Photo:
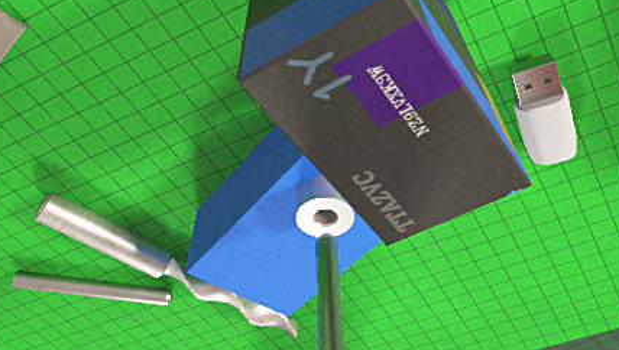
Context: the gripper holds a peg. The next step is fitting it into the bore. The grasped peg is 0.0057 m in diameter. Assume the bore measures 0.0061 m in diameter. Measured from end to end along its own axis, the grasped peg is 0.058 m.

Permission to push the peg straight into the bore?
Yes. It's lined up and straight, so guide it straight in.
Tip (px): (326, 235)
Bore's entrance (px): (325, 218)
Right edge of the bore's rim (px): (336, 217)
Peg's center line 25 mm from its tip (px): (331, 335)
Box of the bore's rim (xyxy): [313, 210, 336, 225]
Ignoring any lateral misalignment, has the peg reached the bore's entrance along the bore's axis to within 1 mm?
No
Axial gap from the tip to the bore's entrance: 5.3 mm
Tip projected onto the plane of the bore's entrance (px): (325, 218)
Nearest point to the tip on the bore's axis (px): (326, 235)
